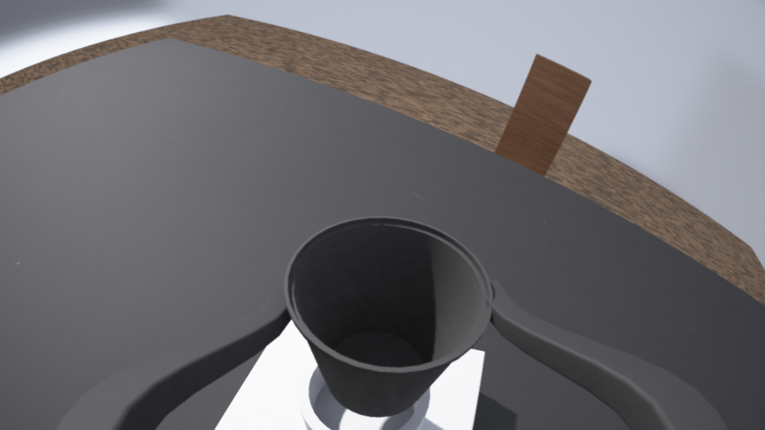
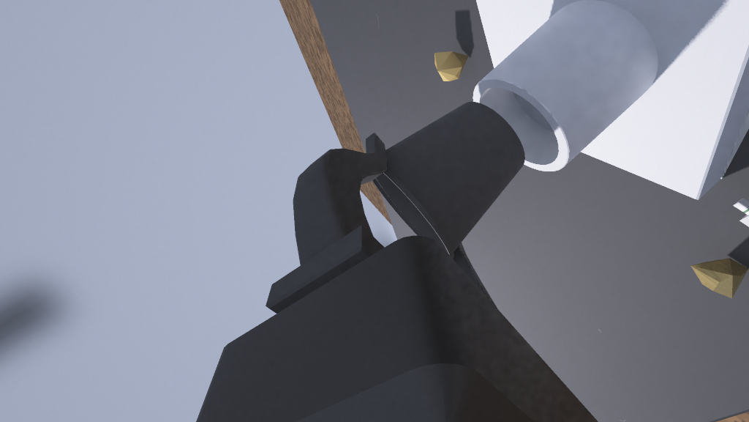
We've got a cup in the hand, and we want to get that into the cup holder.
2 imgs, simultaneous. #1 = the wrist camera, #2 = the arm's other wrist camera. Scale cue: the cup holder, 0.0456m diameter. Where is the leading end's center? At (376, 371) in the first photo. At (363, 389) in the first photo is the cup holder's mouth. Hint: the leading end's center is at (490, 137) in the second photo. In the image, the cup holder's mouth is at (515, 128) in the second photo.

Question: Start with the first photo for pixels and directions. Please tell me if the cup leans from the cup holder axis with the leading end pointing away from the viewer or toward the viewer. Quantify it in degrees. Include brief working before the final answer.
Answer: Leading end at (376, 371)
50 mm back along its center line: (389, 286)
If it were straight, that would be at (381, 282)
The difference has a component of 3.4 px toward the viewer
At about 2.49 px/mm, that's 3.4 / 2.49 = 1.4 mm
Its rear end leans asin(1.4 / 50) = 2° that way, so its leading end points away from the viewer
Answer: Away, 2°
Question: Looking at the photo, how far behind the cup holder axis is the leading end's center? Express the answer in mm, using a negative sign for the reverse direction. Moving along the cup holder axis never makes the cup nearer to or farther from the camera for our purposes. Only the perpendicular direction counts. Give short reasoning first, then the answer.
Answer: The first photo: leading end at (376, 371), cup holder at (363, 389)
The second photo: leading end at (490, 137), cup holder at (515, 128)
Let g be the gap along the axis, d the offset away from the first photo's camera, and s the offset to the right in the first photo
s ≈ 4.6 mm
In the first photo it looks 7.1 mm out along the axis: 0.47 g + 0.88 d - 0.03 s = 7.1
In the second photo it looks 10.4 mm out along the axis: 0.89 g + 0.38 d - 0.25 s = 10.4
Solving: g = 12.3 mm, d = 1.7 mm
Answer: 1.7
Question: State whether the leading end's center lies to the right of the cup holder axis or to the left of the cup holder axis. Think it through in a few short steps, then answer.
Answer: Leading end at (376, 371), cup holder at (363, 389)
Gap along the axis ≈ 12.3 mm
Pushed straight in, it lands at (375, 385)
Its miss has a component of 11.2 px to the right
Scale that way ≈ 2.44 px/mm
Offset = 11.2 / 2.44 = 4.6 mm
Answer: Right
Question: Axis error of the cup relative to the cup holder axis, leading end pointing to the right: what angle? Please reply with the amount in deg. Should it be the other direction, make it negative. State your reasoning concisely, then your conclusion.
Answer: Leading end at (376, 371)
50 mm back along its center line: (389, 286)
If it were straight, that would be at (381, 282)
The difference has a component of 8.2 px to the right
At about 3.5 px/mm, that's 8.2 / 3.5 = 2.3 mm
Its rear end leans asin(2.3 / 50) = 3° that way, so its leading end points to the left
Answer: -3
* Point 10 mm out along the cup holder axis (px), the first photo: (364, 377)
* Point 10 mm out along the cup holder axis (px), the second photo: (500, 142)
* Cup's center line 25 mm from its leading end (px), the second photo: (450, 171)
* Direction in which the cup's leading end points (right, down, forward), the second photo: [0.76, -0.65, 0.07]
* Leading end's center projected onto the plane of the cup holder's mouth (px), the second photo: (509, 119)
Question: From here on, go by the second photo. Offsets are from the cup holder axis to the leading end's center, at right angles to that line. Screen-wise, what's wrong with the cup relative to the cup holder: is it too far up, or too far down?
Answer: It's too far up on the screen.
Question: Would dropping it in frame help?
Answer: Yes
